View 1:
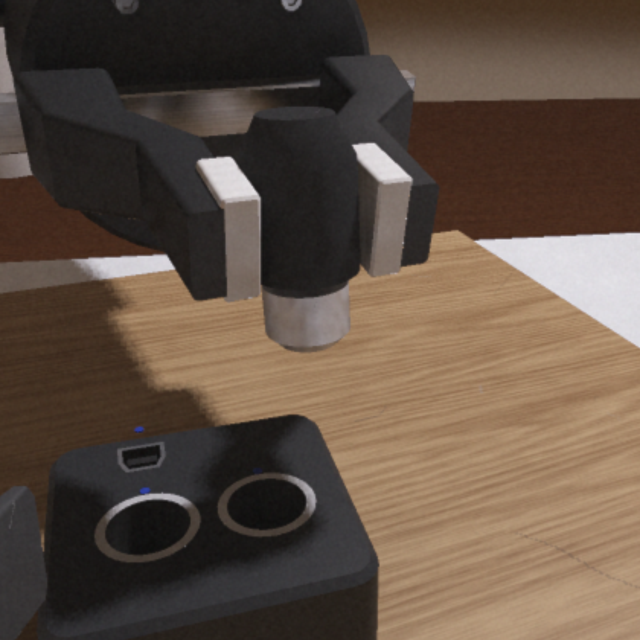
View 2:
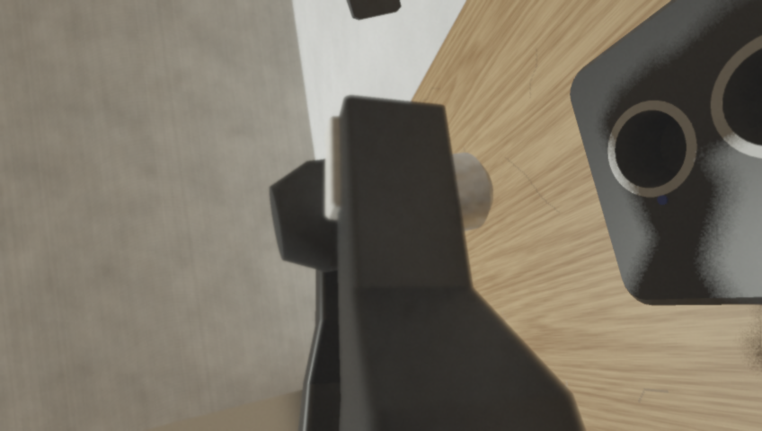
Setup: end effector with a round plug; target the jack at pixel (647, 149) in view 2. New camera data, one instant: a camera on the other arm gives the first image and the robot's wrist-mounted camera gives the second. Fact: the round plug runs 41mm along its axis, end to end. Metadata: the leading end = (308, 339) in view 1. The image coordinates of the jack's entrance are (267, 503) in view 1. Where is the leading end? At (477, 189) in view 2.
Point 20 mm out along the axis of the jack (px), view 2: (570, 158)
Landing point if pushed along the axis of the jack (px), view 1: (313, 489)
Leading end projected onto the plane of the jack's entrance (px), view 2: (611, 172)
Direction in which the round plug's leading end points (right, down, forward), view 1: [0.02, 0.89, 0.46]
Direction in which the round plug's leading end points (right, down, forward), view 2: [0.93, -0.16, 0.32]

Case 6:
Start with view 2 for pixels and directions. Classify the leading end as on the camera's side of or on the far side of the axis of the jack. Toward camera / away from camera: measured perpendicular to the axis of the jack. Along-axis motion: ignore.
Far side

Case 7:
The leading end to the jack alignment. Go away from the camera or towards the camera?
Towards

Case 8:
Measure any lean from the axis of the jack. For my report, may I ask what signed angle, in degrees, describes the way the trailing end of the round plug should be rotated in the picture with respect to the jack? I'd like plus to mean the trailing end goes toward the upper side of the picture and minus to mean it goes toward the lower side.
+2°
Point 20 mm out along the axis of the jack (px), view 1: (261, 421)

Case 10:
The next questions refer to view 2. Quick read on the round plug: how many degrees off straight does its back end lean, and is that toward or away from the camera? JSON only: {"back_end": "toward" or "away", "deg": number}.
{"back_end": "toward", "deg": 2}

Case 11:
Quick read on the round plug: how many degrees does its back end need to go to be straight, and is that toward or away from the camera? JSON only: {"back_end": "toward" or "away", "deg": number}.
{"back_end": "away", "deg": 2}
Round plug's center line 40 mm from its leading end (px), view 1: (294, 119)
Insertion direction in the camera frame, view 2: [0.95, -0.13, 0.30]
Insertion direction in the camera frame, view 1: [-0.02, 0.88, 0.48]
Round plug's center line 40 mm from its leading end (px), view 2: (281, 222)

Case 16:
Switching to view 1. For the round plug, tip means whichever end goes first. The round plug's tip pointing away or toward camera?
toward
